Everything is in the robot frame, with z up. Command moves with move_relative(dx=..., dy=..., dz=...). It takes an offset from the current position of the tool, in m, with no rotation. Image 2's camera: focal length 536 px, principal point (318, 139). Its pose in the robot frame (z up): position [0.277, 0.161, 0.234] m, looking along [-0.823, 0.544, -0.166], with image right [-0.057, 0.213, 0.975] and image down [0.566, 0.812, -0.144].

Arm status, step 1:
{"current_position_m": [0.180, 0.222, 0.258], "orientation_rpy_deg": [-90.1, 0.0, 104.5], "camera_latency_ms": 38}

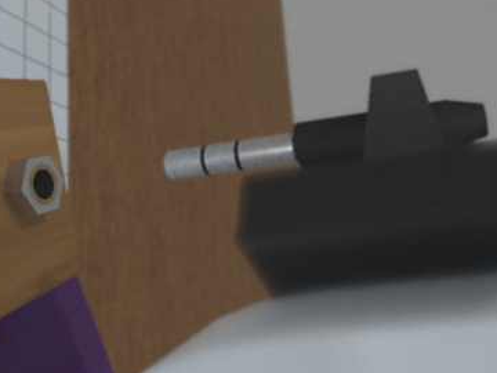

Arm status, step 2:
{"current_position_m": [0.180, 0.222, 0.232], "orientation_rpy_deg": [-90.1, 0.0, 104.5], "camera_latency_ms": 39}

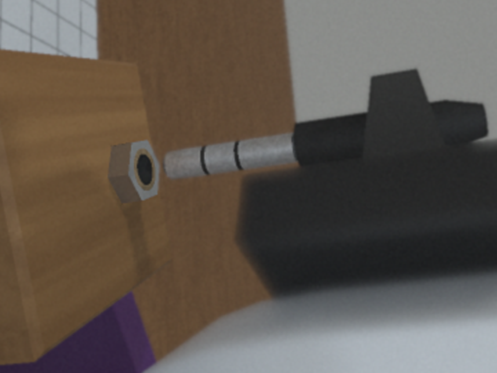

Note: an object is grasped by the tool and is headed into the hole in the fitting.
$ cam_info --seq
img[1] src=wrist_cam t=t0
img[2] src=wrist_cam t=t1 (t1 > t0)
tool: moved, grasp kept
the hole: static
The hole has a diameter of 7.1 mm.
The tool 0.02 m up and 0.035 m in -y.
move_relative(dx=0.000, dy=-0.035, dz=0.020)

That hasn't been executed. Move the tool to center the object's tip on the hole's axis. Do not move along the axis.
move_relative(dx=0.000, dy=0.000, dz=0.000)
